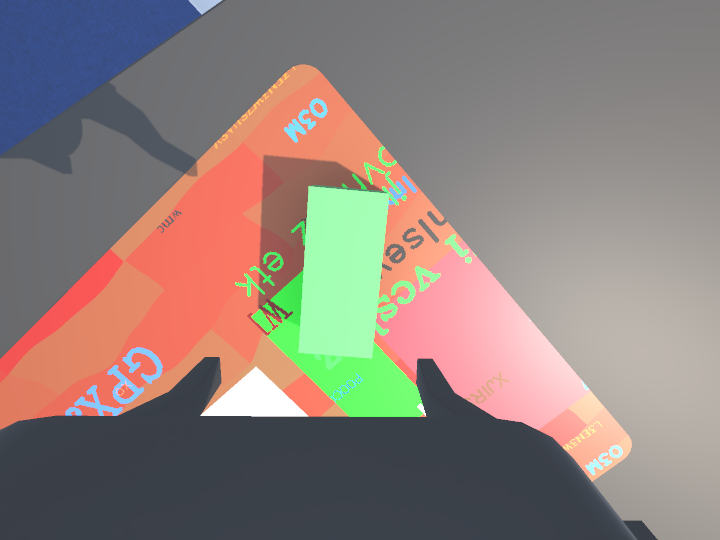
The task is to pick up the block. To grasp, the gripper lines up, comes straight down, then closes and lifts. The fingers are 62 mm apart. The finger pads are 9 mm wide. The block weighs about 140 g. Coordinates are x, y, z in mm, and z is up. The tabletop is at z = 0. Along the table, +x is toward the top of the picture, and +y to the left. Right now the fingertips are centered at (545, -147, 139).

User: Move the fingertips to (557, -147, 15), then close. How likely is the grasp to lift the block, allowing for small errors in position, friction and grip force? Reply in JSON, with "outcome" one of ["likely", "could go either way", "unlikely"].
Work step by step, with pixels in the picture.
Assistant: Open fingertips: (285, 256) and (386, 257)
Their height above the table: 15 mm
Way in: clear.
The fingers overlap it by 22 mm from their tips.
Width at the pads: 43 mm
Once gripped, the pads press on it head-on.
Weight: about 140 g
Center of mass: (342, 269), 7 mm horizontally from the middle of where it's gripped
The pads can hold that.
Answer: {"outcome": "likely"}

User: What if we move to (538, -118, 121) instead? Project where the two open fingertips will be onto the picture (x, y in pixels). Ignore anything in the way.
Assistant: (159, 365) and (330, 366)

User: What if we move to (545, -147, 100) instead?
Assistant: (251, 325) and (402, 326)

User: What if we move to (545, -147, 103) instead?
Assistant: (249, 328) and (402, 329)

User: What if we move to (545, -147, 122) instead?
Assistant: (236, 347) and (409, 349)

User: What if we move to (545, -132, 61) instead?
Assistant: (239, 298) and (362, 299)

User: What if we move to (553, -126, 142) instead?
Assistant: (149, 349) and (352, 350)

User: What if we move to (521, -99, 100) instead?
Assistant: (140, 378) and (287, 378)
